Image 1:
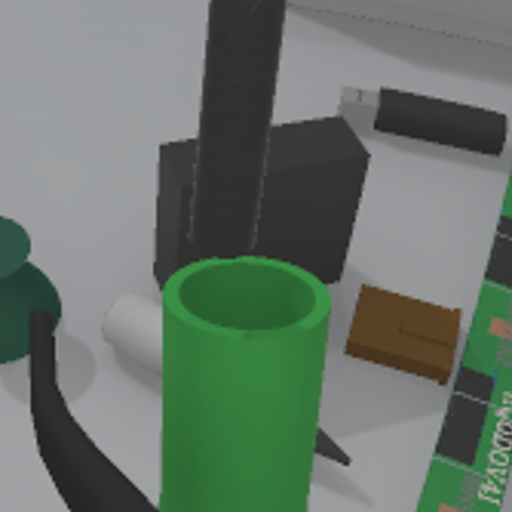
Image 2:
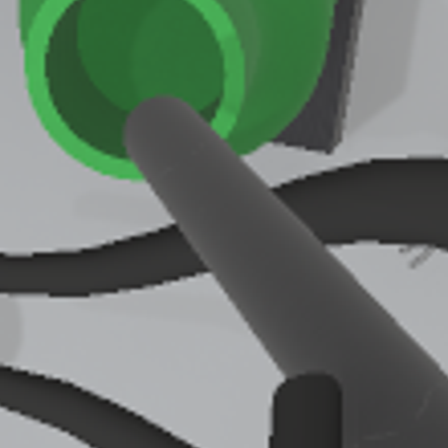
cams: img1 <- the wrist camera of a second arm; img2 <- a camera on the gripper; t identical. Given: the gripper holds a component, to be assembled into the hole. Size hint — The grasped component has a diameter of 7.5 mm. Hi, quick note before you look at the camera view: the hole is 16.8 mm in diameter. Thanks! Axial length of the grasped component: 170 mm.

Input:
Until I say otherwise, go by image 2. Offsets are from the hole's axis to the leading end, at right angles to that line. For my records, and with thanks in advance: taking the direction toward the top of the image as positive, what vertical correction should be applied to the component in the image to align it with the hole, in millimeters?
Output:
+5 mm

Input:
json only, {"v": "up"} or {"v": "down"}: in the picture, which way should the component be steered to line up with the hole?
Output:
{"v": "up"}

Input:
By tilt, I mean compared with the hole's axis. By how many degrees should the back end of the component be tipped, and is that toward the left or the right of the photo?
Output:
10°, toward the left.

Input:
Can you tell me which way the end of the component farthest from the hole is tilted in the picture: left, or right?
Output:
Right

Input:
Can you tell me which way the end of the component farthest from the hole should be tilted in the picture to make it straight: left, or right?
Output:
Left

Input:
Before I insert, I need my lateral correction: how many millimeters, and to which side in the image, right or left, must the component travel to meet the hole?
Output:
3 mm, left
